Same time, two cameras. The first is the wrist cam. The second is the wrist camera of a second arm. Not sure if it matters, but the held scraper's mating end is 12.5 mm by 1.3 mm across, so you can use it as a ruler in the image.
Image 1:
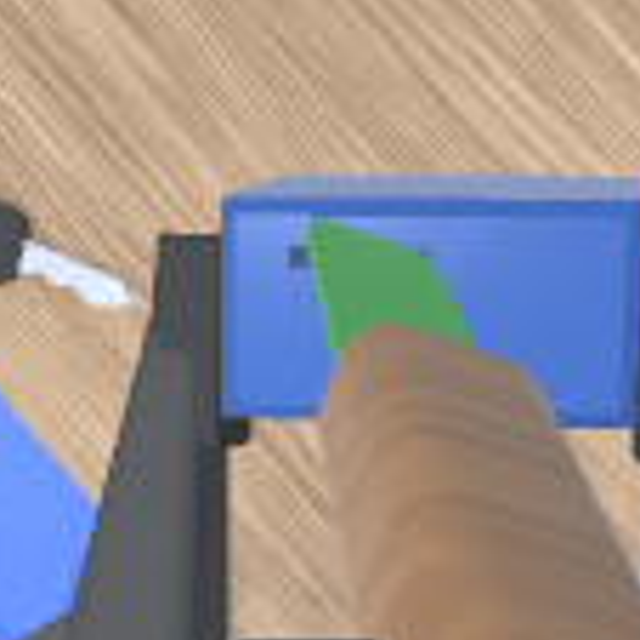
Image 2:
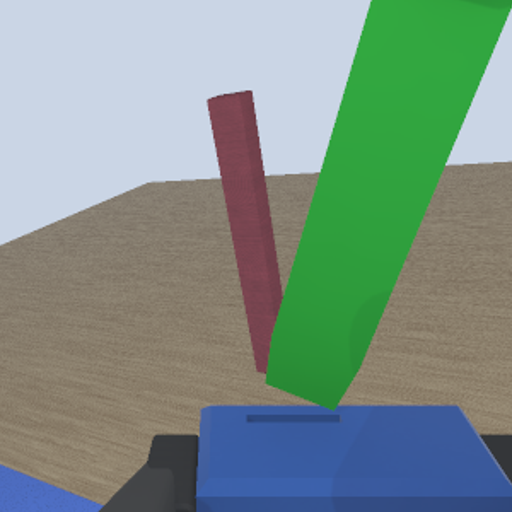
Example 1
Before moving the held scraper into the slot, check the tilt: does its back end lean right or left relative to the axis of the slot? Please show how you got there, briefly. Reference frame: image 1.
Leading end at (366, 236)
50 mm back along its center line: (426, 406)
If it were straight, that would be at (283, 293)
The difference has a component of 142.1 px right
At about 14.49 px/mm, that's 142.1 / 14.49 = 9.8 mm
Its back end leans asin(9.8 / 50) = 11° that way, so its leading end points left
Answer: right
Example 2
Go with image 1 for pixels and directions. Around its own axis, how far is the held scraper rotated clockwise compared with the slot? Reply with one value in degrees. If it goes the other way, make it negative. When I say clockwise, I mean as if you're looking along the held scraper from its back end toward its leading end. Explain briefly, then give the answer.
Across its leading end, its midline runs from (312, 217) to (419, 255)
Matched to the slot, that would run from (309, 237) to (423, 235)
So it's rolled about 21° clockwise
Answer: 21
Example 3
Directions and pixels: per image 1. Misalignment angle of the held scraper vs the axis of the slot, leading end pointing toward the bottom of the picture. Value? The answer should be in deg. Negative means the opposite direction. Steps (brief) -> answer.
Leading end at (366, 236)
50 mm back along its center line: (426, 406)
If it were straight, that would be at (283, 293)
The difference has a component of 111.5 px toward the bottom of the picture
At about 14.63 px/mm, that's 111.5 / 14.63 = 7.6 mm
Its back end leans asin(7.6 / 50) = 9° that way, so its leading end points toward the top of the picture
Answer: -9
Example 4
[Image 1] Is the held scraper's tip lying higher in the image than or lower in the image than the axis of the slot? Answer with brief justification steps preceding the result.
Leading end at (366, 236), slot at (359, 258)
Gap along the axis ≈ 2.5 mm
Pushed straight in, it lands at (369, 234)
Its miss has a component of 24.1 px toward the top of the picture
Scale that way ≈ 10.93 px/mm
Offset = 24.1 / 10.93 = 2.2 mm
Answer: higher
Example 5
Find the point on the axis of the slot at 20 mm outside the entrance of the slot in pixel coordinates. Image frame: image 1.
(331, 279)
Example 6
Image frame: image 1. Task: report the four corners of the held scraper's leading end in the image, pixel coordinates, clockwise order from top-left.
(314, 214), (420, 252), (418, 258), (311, 220)
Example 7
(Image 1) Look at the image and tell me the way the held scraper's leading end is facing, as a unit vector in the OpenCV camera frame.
[0.00, -0.39, 0.92]
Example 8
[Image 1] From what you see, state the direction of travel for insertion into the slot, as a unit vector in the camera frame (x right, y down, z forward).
[0.20, -0.24, 0.95]
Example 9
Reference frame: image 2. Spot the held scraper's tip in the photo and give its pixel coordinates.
(299, 396)
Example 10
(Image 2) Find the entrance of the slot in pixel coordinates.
(294, 418)
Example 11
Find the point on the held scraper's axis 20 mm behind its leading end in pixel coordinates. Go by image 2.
(344, 270)
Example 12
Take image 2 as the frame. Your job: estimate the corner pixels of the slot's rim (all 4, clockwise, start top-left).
(246, 414), (340, 414), (342, 422), (246, 422)
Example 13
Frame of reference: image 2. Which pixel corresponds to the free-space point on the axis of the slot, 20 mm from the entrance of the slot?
(303, 282)
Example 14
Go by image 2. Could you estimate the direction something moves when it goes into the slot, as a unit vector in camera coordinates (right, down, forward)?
[0.00, 0.86, 0.51]
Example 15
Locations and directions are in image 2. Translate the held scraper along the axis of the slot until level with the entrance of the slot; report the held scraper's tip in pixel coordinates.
(298, 410)
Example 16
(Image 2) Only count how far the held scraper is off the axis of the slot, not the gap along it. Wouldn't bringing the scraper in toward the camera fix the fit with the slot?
Yes
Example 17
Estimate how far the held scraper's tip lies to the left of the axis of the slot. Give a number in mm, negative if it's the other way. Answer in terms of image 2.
-0.6
